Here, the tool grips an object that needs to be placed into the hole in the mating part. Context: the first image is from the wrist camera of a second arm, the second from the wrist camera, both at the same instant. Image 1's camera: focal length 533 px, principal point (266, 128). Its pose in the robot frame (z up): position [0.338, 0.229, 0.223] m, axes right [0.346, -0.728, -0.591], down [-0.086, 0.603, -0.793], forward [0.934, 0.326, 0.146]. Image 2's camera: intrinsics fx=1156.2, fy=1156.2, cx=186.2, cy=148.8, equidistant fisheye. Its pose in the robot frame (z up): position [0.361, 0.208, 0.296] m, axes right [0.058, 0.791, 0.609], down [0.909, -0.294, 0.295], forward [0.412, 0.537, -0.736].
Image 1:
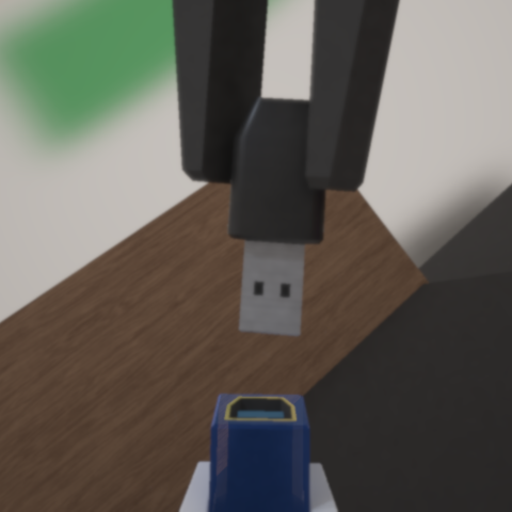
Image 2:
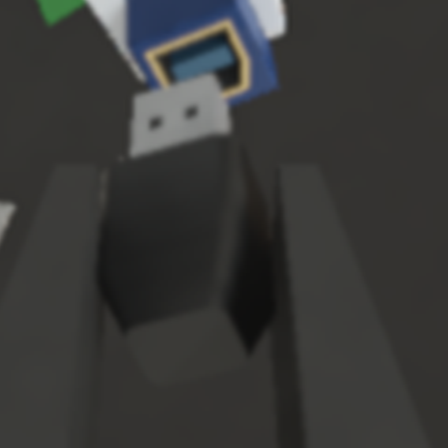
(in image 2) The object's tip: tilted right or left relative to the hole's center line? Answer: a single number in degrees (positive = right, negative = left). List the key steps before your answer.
Tip at (186, 112)
30 mm back along its center line: (186, 336)
If it were straight, that would be at (208, 338)
The difference has a component of 21.3 px left
At about 12.9 px/mm, that's 21.3 / 12.9 = 1.7 mm
Its tail end leans asin(1.7 / 30) = 3° that way, so its tip points right
Answer: 3
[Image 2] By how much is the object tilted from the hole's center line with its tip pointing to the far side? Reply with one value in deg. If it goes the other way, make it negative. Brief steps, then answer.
Tip at (186, 112)
30 mm back along its center line: (186, 336)
If it were straight, that would be at (208, 338)
The difference has a component of 4.0 px to the near side
At about 8.77 px/mm, that's 4.0 / 8.77 = 0.5 mm
Its tail end leans asin(0.5 / 30) = 1° that way, so its tip points to the far side
Answer: 1
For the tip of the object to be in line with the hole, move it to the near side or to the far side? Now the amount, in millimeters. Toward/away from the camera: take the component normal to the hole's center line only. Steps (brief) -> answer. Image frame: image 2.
Image 2: tip at (186, 112), hole at (203, 68)
Image 1: tip at (270, 327), hole at (260, 408)
Let g be the gap along the axis, d the offset away from image 2's camera, and s the offset to the right in image 2
s ≈ -2.2 mm
In image 2 it looks 4.1 mm out along the axis: 0.56 g + 0.83 d + 0.01 s = 4.1
In image 1 it looks 9.9 mm out along the axis: 0.94 g + 0.31 d + 0.1 s = 9.9
Solving: g = 11.7 mm, d = -3.0 mm
Answer: Far side, 3.0 mm
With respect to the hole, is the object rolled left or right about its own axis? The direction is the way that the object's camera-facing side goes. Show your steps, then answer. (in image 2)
Across its tip, its midline runs from (148, 124) to (225, 101)
Matched to the hole, that would run from (149, 125) to (224, 99)
So it's rolled about 3° right
Answer: Right
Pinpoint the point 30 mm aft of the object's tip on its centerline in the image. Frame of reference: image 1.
(283, 111)
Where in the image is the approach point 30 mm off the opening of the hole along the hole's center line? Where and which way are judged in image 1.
(264, 193)
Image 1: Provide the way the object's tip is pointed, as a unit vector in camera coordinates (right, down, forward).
[-0.06, 0.99, -0.12]
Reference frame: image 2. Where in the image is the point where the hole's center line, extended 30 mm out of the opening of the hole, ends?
(226, 260)
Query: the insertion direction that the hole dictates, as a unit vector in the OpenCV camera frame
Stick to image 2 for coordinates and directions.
[-0.06, -0.61, 0.79]
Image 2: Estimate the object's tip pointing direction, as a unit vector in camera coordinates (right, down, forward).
[0.00, -0.60, 0.80]
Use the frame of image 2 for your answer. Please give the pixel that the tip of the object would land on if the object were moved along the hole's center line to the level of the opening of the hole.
(180, 48)
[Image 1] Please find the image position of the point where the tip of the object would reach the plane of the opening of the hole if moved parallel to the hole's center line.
(269, 417)
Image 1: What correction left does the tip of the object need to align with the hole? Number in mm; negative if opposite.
1.2
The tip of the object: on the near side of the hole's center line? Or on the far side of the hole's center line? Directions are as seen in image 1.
Near side
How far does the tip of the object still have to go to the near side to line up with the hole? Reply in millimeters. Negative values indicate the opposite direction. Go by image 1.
-3.4
